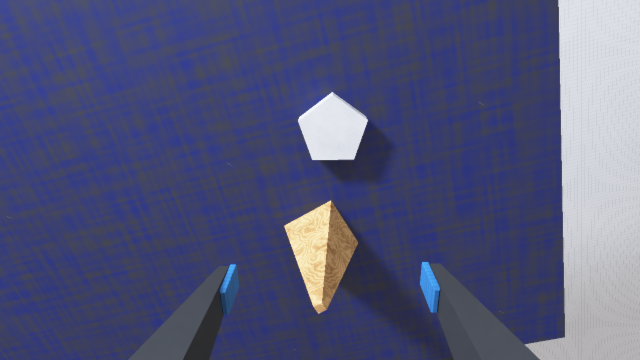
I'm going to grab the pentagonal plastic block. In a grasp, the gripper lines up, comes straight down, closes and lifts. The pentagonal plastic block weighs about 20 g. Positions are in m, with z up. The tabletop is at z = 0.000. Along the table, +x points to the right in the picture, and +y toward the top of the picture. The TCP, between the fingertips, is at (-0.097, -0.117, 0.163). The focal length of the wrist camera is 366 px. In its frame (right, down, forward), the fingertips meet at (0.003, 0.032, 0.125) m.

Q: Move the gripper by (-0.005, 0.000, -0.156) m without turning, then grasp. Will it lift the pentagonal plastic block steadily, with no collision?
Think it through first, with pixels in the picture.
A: Open fingertips: (278, 148) and (362, 147)
Their height above the table: 0.007 m
Way in: clear.
The fingers overlap it by 0.007 m from their tips.
Width at the pads: 0.036 m
Once gripped, the pads press on it about 20° from head-on.
Weight: about 20 g
Center of mass: (332, 129), 0.014 m horizontally from the middle of where it's gripped
The pads can hold that.
Answer: Yes.

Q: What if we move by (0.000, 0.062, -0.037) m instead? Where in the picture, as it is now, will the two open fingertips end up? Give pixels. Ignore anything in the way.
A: (246, 75) and (412, 72)

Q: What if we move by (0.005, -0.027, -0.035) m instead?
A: (271, 279) and (407, 278)

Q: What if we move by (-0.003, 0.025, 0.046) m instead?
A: (159, 307) and (473, 303)

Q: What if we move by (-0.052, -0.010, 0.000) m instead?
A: (94, 298) and (269, 296)
